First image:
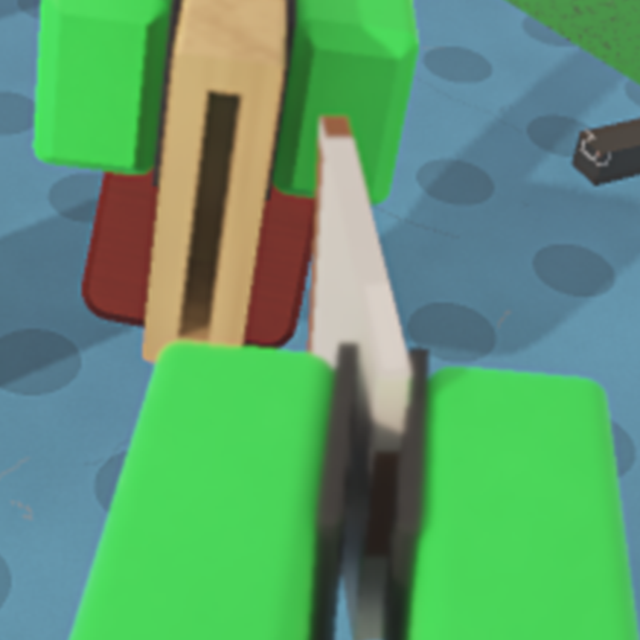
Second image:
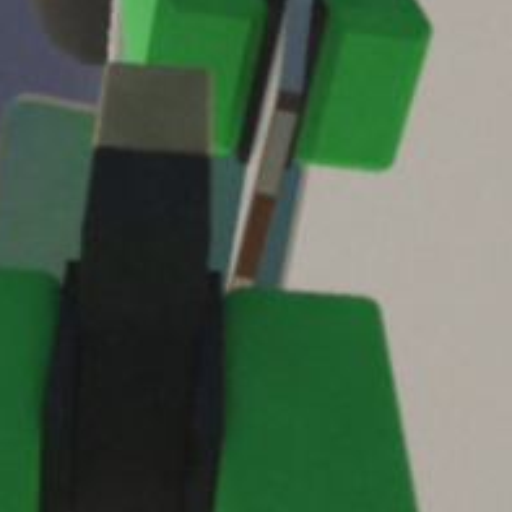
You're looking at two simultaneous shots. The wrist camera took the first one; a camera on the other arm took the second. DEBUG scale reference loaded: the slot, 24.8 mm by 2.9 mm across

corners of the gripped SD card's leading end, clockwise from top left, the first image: [320, 115], [346, 115], [330, 355], [306, 356]
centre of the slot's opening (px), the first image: [208, 222]

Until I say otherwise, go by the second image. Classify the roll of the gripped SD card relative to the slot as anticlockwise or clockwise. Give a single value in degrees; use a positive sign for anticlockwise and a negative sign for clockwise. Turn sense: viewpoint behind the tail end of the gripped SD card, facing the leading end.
6

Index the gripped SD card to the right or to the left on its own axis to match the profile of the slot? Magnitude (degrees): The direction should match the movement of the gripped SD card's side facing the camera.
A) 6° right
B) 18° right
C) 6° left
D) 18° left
C
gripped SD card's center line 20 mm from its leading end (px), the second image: [273, 117]
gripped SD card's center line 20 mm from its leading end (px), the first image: [356, 399]
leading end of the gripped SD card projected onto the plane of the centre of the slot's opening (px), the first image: [325, 225]

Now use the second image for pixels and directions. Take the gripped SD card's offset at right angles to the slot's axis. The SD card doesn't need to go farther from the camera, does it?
No, it doesn't.

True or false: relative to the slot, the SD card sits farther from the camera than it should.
True
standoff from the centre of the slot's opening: 2.7 mm
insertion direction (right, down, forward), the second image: [-0.08, 0.51, -0.86]
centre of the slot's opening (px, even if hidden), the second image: [147, 222]
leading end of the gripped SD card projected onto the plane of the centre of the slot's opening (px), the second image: [258, 242]

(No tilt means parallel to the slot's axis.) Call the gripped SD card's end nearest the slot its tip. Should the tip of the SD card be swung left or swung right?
It should be swung right.
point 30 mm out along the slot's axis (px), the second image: [158, 69]
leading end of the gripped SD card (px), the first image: [325, 242]

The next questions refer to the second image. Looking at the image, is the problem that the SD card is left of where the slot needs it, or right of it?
It's right of it.
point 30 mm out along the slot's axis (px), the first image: [180, 458]
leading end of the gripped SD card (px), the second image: [257, 225]
